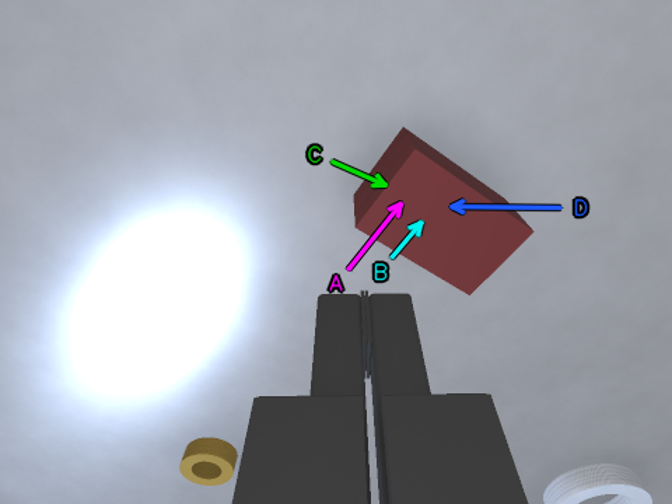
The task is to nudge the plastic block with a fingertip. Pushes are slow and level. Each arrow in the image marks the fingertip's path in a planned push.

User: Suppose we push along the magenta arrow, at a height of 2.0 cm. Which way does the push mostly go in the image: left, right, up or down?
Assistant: up

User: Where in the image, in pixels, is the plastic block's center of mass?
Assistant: (436, 211)

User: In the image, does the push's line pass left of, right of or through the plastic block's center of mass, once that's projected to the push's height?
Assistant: Left of it

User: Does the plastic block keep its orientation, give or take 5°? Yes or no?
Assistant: No
